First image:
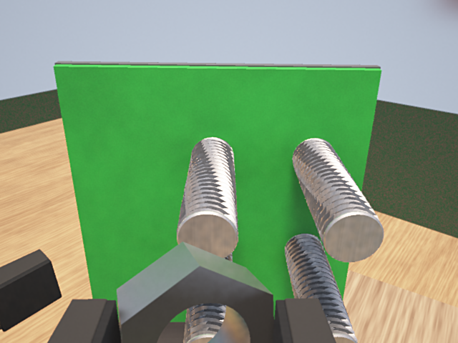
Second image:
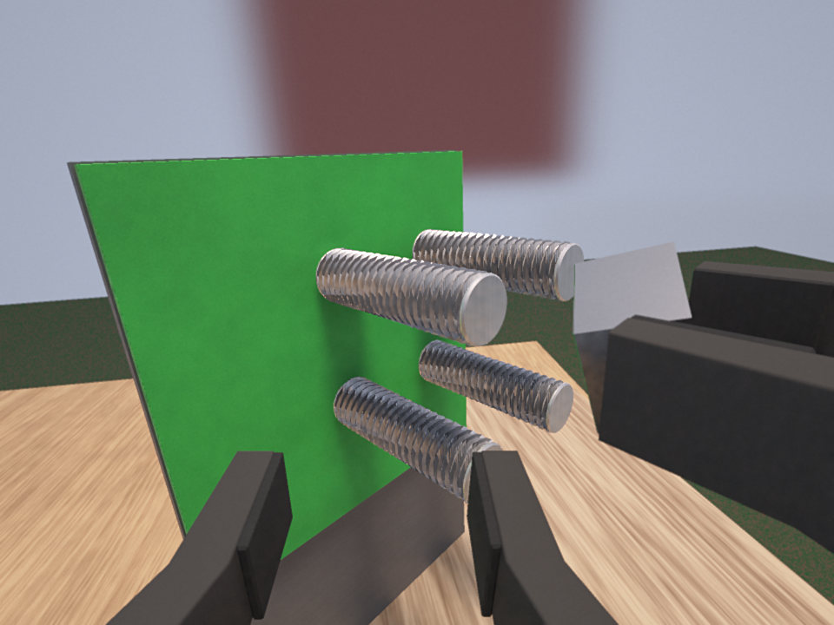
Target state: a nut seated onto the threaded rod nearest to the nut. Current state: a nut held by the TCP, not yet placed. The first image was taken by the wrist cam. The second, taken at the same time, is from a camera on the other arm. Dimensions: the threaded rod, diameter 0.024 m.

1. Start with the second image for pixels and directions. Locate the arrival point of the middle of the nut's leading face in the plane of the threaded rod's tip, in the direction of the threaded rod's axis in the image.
(477, 320)
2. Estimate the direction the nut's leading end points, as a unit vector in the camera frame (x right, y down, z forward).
[-0.84, 0.17, 0.51]
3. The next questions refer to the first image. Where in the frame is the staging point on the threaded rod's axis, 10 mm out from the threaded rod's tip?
(206, 255)
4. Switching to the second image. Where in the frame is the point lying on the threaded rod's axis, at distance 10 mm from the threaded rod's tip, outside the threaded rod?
(515, 317)
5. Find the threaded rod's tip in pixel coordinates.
(486, 310)
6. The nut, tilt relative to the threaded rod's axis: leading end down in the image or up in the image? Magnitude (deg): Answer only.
down, 23 degrees
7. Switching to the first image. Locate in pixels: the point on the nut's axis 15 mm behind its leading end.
(198, 339)
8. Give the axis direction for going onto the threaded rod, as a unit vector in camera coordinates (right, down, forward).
[-0.02, -0.42, 0.91]
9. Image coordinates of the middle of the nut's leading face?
(186, 313)
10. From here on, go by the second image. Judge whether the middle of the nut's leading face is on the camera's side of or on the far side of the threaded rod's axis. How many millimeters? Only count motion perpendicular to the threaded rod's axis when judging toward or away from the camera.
camera's side, 3.7 mm
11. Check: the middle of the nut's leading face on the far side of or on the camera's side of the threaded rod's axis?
camera's side
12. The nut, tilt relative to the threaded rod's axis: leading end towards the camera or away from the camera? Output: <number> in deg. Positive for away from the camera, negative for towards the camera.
-10
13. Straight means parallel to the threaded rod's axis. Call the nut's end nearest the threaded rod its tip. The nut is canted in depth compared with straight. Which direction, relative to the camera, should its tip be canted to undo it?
Away from the camera
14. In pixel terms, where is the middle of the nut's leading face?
(594, 351)
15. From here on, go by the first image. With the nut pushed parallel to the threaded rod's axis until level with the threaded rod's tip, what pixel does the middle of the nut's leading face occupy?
(194, 242)
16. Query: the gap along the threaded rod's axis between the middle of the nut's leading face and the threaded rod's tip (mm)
35.6 mm
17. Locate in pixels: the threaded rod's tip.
(207, 238)
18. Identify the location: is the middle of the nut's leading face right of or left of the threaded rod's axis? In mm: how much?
left, 4.7 mm
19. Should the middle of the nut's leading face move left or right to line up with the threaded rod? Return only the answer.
right
